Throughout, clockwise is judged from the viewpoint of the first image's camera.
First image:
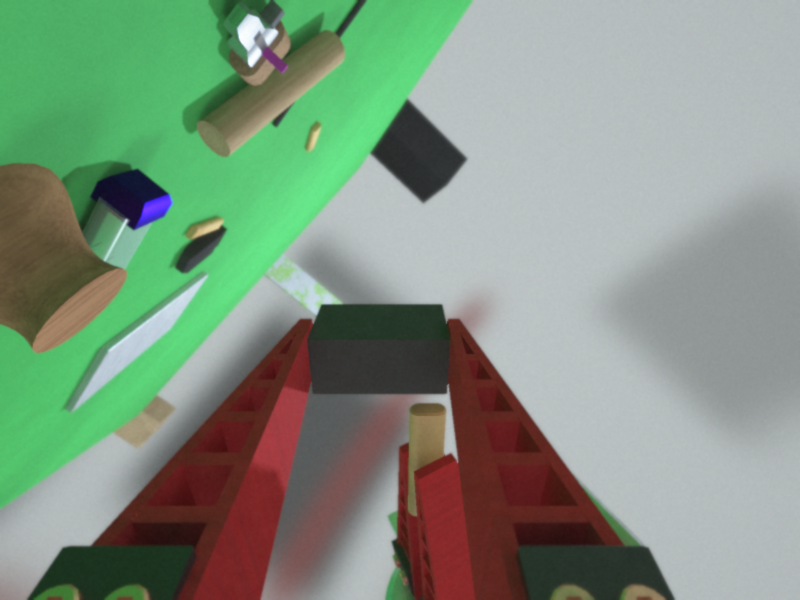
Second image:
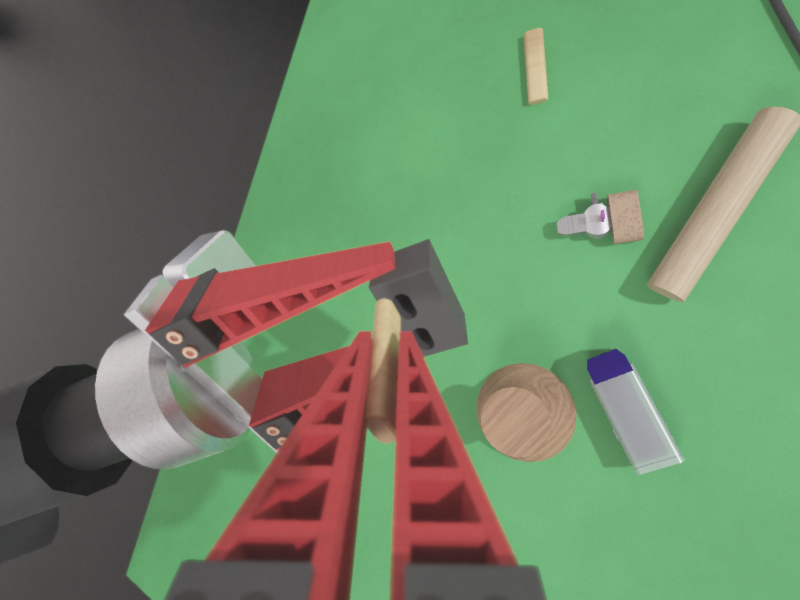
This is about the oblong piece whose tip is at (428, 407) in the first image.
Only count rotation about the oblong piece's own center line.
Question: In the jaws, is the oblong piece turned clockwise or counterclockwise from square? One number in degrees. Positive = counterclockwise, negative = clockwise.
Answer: -23
